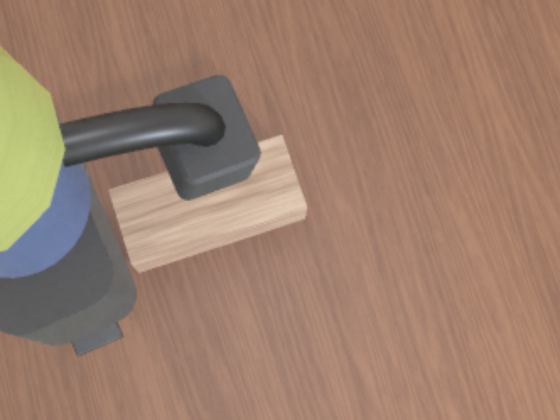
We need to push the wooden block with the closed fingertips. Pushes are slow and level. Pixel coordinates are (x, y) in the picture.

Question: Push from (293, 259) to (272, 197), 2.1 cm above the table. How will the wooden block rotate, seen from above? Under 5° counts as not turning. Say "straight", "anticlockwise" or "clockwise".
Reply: anticlockwise
